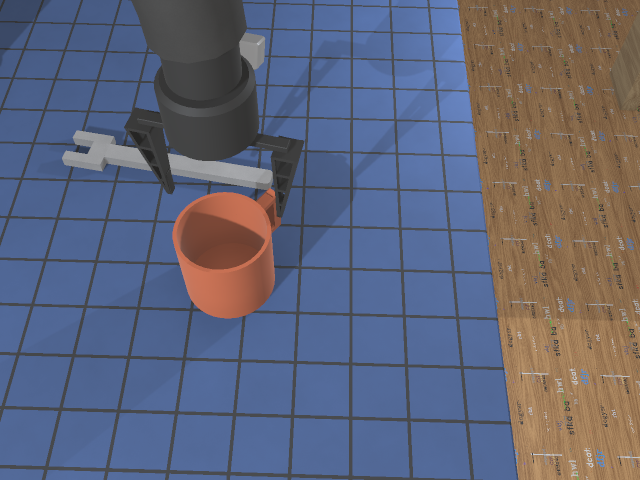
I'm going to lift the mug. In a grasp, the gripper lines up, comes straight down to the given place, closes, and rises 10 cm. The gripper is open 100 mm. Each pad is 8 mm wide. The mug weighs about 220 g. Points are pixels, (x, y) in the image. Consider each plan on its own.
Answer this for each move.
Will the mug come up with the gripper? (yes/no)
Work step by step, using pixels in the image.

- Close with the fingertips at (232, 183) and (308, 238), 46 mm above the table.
Way in: clear.
The fingers overlap it by 24 mm from their tips.
Width at the pads: 12 mm
Once gripped, the pads press on it head-on.
Weight: about 220 g
Center of mass: (231, 256), 57 mm horizontally from the middle of where it's gripped
The pads can hold that.
Answer: yes

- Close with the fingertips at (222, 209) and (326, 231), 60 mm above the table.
Way in: a finger hits the mug at (219, 192).
Answer: no

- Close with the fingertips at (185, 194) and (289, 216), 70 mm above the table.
Way in: clear.
The fingers overlap it by 12 mm from their tips.
They meet a corner or a slope.
That's too steep for friction to hold.
Answer: no

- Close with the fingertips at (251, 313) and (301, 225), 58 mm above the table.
Way in: clear.
Between the pads: nothing. They close 6 mm to the side of it.
Answer: no

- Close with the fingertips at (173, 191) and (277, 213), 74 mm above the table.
Way in: clear.
The fingers overlap it by 9 mm from their tips.
They only catch its edge, so the first finger pushes it aside.
Answer: no

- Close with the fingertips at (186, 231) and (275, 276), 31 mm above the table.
Way in: clear.
The fingers overlap it by 52 mm from their tips.
Width at the pads: 84 mm
Once gripped, the pads press on it about 10° from head-on.
Weight: about 220 g
Center of mass: (231, 256), 4 mm horizontally from the middle of where it's gripped
The pads can hold that.
Answer: yes

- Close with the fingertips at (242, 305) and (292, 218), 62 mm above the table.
Way in: clear.
The fingers overlap it by 20 mm from their tips.
They only catch its edge, so the first finger pushes it aside.
Answer: no

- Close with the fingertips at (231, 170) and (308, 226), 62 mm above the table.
Way in: clear.
The fingers overlap it by 8 mm from their tips.
Width at the pads: 11 mm
Once gripped, the pads press on it head-on.
Weight: about 220 g
Center of mass: (231, 256), 58 mm horizontally from the middle of where it's gripped
The pads can hold that.
Answer: yes
